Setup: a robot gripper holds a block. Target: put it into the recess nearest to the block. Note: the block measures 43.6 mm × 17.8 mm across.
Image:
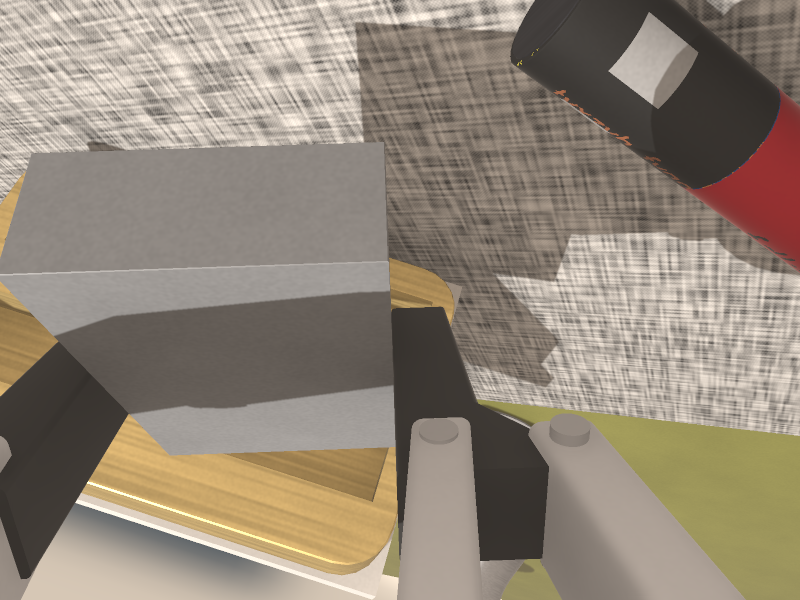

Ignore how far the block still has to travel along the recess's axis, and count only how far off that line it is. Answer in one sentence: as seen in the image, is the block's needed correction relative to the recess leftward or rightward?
Its needed correction is rightward.
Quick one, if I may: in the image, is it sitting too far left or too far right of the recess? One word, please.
left
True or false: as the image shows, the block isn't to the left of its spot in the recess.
False
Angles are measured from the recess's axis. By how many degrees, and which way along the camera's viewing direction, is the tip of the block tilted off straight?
3° toward the camera
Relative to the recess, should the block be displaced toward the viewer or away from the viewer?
Away from the viewer
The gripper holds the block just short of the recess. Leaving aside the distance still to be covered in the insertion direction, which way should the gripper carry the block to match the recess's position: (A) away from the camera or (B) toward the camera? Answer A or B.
A
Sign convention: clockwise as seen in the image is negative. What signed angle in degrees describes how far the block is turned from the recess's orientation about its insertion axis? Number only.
18
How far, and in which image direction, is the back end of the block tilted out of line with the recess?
8° to the left
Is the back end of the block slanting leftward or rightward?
It slants leftward.
